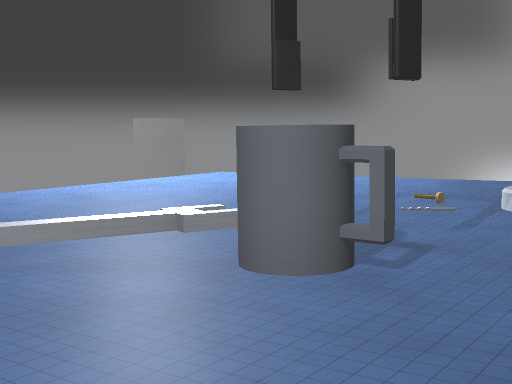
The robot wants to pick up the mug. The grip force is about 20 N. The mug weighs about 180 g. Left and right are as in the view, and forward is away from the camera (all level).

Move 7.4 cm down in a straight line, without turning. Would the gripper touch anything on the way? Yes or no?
No
